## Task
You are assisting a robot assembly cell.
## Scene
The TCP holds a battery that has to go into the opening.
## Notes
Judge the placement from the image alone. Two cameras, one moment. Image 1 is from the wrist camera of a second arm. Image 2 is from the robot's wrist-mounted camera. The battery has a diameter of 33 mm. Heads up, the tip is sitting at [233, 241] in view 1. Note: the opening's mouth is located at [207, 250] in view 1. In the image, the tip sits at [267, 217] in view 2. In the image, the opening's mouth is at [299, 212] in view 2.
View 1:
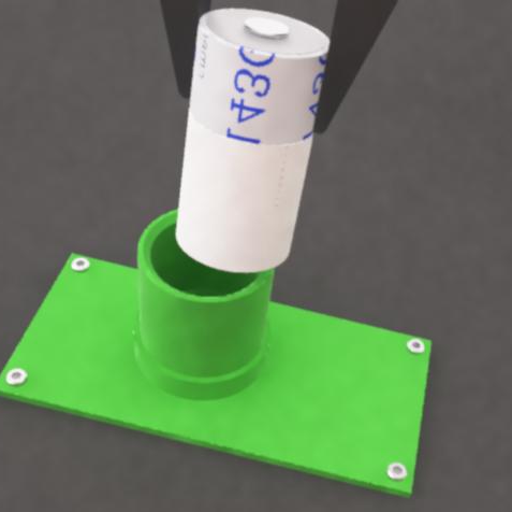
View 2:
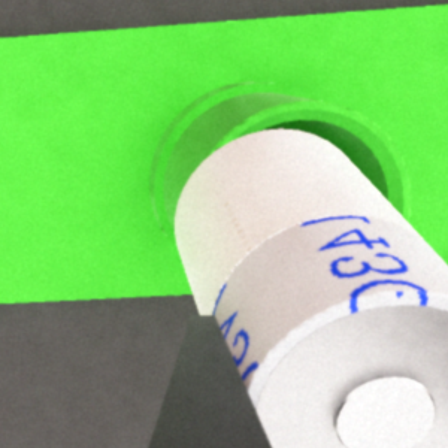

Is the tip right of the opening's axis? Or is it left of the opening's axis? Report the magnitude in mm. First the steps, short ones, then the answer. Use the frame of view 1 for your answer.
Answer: Tip at [233, 241], opening at [207, 250]
Gap along the axis ≈ 6.8 mm
Pushed straight in, it lands at [231, 257]
Its miss has a component of 24.7 px right
Scale that way ≈ 3.4 px/mm
Offset = 24.7 / 3.4 = 7.3 mm
=> right, 7.3 mm

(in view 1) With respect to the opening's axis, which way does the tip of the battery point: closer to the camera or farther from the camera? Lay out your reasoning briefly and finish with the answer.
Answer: If it were straight, the battery would be seen about 47° from end-on
It's seen about 59° from end-on
Its tail end leans 59 - 47 = 12° farther from the camera, so its tip points closer to the camera
=> closer

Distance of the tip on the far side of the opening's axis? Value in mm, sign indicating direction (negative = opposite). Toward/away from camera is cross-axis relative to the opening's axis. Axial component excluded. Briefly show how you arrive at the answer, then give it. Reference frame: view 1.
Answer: View 1: tip at [233, 241], opening at [207, 250]
View 2: tip at [267, 217], opening at [299, 212]
Let g be the gap along the axis, d the offset away from view 1's camera, and s the offset to the right in view 1
s ≈ 7.3 mm
In view 1 it looks 3.2 mm out along the axis: 0.72 g + 0.7 d - 0.01 s = 3.2
In view 2 it looks 3.7 mm across the axis (down is positive): 0.69 d + 0.73 s = 3.7
Solving: g = 6.8 mm, d = -2.4 mm
=> -2.4

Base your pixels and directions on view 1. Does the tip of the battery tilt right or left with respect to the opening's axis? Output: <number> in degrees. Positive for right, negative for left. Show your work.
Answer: Tip at [233, 241]
50 mm back along its center line: [259, 74]
If it were straight, that would be at [246, 92]
The difference has a component of 12.1 px right
At about 4.03 px/mm, that's 12.1 / 4.03 = 3.0 mm
Its tail end leans asin(3.0 / 50) = 3° that way, so its tip points left
=> -3
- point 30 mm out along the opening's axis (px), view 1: [212, 170]
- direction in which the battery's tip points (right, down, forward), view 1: [-0.19, 0.79, 0.59]
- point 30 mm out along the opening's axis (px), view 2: [354, 245]
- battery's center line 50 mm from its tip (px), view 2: [353, 365]
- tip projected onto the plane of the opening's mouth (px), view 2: [258, 211]
